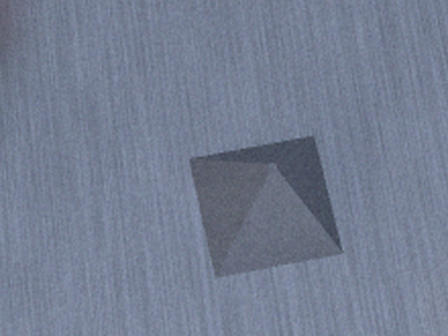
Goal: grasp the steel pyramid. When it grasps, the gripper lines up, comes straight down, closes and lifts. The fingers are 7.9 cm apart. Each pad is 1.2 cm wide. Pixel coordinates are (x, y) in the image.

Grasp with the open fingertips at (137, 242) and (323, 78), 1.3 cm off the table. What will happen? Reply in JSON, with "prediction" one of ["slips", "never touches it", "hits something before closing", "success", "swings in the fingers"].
{"prediction": "slips"}
